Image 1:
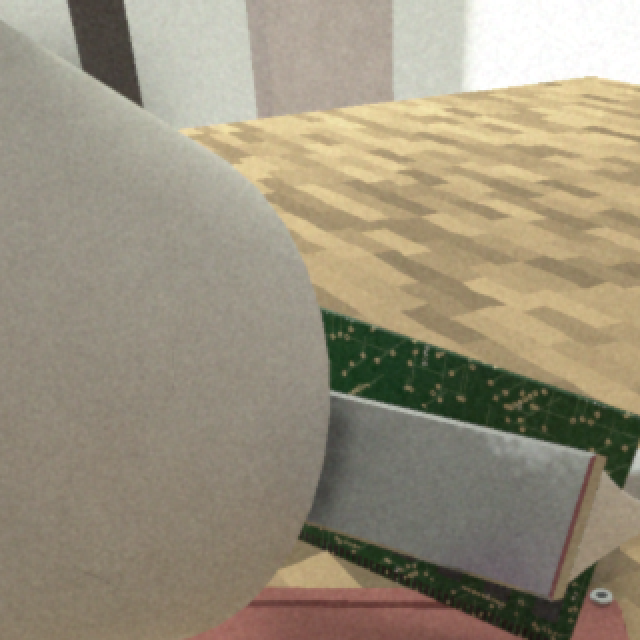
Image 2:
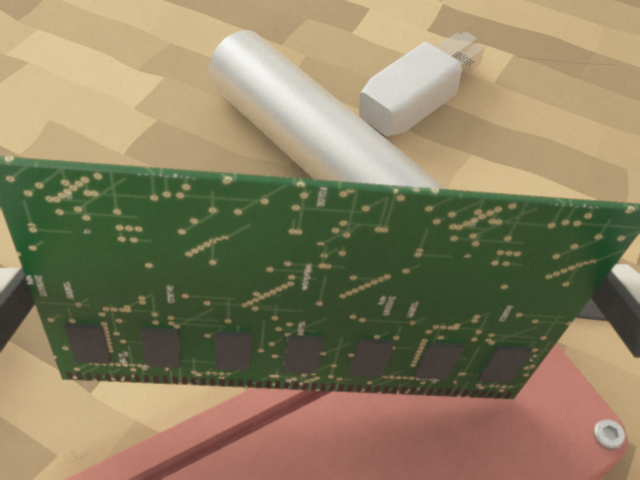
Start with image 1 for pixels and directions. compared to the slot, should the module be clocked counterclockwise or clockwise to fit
counterclockwise
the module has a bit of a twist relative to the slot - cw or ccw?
cw
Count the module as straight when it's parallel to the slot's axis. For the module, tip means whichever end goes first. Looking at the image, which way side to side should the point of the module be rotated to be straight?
Right
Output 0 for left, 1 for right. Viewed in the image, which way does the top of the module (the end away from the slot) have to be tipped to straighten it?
0
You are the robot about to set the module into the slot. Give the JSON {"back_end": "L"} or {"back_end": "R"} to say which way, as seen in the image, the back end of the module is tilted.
{"back_end": "R"}
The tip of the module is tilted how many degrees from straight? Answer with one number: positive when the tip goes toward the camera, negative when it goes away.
-2°
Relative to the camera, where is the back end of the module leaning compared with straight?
Toward the camera
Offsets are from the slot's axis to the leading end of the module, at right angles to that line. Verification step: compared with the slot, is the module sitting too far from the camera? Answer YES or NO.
YES
